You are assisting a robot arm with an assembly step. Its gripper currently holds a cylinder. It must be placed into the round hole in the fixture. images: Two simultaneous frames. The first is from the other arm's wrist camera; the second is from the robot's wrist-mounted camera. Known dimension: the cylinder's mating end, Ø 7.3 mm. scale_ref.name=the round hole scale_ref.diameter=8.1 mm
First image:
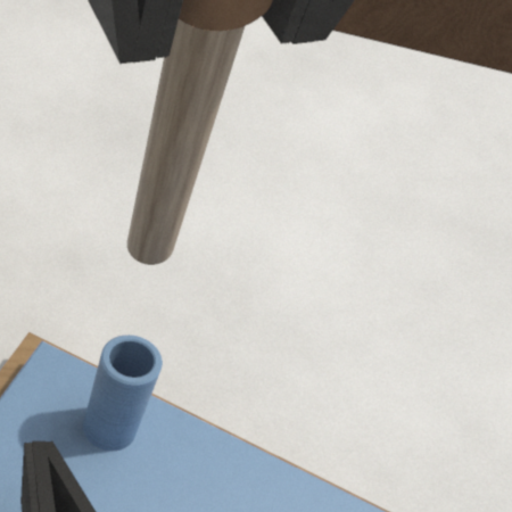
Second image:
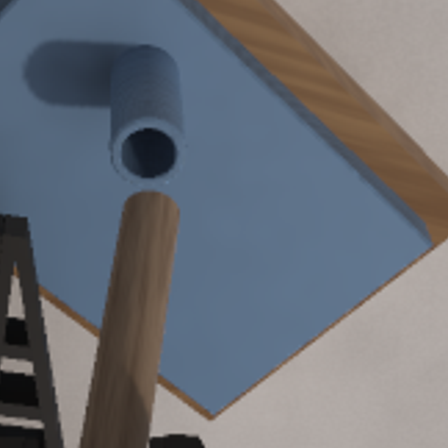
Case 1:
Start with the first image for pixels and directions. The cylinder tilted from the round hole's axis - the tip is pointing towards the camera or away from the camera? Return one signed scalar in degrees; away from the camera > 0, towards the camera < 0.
13

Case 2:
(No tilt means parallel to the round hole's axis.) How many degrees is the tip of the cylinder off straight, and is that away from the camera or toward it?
13°, away from the camera

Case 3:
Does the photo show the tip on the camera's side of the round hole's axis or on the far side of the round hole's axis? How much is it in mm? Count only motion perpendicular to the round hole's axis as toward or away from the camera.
Far side, 4.1 mm

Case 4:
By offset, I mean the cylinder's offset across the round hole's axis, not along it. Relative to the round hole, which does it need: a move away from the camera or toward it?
toward

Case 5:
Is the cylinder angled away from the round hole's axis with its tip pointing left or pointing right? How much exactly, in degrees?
Right, 1°

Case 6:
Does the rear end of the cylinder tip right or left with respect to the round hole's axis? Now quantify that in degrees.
Left, 1°
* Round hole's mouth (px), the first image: (132, 358)
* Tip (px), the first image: (150, 244)
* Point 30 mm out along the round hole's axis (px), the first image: (170, 237)
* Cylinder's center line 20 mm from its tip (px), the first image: (172, 160)
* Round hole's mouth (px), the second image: (148, 154)
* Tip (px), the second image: (151, 212)
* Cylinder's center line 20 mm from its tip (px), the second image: (132, 329)
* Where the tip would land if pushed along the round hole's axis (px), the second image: (147, 124)
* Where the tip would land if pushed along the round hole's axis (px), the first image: (123, 337)
